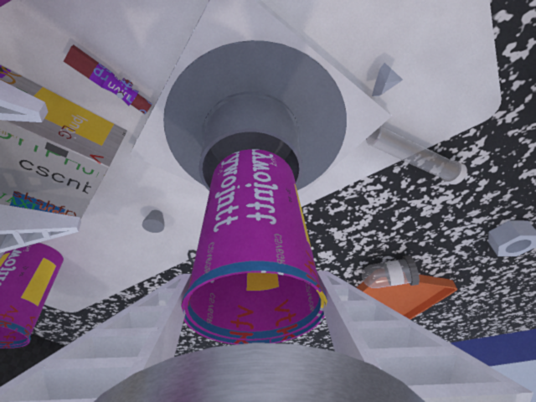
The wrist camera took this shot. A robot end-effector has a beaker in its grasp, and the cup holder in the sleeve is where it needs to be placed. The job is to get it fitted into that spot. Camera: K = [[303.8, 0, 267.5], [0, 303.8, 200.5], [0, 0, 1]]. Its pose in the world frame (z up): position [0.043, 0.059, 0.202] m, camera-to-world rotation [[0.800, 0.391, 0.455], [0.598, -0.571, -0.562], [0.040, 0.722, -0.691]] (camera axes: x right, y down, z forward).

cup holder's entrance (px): (251, 173)
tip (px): (253, 184)
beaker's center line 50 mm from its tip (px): (254, 244)
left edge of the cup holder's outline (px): (202, 173)
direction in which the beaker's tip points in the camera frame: [-0.04, -0.67, 0.74]
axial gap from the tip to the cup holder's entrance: 4.1 mm
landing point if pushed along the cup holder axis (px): (253, 180)
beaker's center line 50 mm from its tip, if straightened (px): (254, 248)
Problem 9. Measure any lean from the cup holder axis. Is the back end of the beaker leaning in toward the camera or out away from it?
toward
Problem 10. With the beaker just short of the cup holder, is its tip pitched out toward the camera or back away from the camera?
Back away from the camera
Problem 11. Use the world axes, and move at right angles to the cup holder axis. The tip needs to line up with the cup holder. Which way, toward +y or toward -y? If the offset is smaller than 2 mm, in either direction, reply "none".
+y
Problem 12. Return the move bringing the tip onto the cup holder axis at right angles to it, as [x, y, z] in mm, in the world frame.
[-4.7, 4.3, 0.0]
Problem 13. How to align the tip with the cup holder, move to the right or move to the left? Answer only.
left
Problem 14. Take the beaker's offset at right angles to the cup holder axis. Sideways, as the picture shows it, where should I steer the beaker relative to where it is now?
Further left
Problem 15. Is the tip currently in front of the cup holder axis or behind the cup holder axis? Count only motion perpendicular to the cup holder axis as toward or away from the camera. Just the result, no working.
behind
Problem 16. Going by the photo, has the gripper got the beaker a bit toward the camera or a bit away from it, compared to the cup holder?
A bit away from the camera, 6.2 mm.
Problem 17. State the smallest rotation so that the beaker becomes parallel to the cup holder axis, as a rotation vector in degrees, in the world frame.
[4, 2, 0]
